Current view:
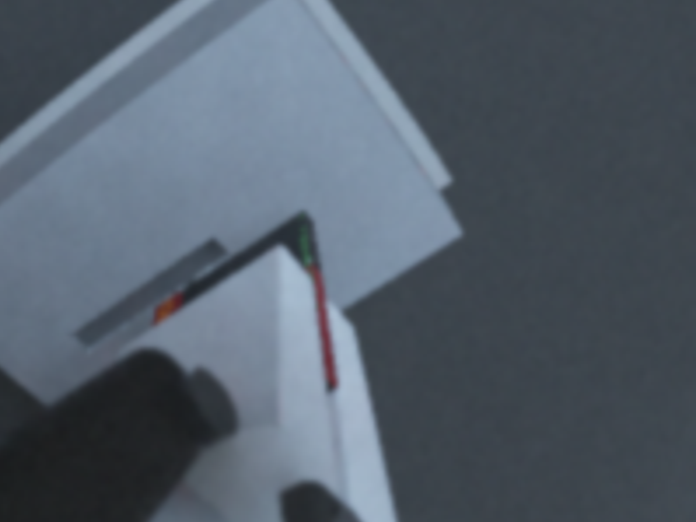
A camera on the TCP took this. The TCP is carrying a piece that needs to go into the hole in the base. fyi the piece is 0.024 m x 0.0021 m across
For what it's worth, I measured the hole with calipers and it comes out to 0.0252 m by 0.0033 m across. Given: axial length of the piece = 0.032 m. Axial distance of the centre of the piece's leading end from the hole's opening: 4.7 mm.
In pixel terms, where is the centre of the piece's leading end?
(231,264)

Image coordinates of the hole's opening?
(147,297)

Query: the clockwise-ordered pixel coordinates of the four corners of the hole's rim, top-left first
(71,336), (213,239), (228,255), (87,350)

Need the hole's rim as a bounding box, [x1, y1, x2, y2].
[71, 239, 228, 350]

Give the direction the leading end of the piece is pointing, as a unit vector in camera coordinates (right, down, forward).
[0.00, -0.56, 0.83]

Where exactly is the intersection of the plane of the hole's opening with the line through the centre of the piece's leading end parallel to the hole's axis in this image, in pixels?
(229,244)

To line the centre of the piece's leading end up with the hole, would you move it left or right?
Left

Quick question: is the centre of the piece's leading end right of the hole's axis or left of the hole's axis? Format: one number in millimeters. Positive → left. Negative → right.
-11.3

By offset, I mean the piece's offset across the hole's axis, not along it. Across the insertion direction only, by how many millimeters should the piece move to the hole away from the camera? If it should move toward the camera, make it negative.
+7.9 mm

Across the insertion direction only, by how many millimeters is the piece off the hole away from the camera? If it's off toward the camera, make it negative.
-7.9 mm

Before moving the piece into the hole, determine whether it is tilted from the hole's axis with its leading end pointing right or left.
Right

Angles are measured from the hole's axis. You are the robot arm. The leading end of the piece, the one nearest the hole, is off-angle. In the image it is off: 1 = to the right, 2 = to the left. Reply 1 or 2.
1
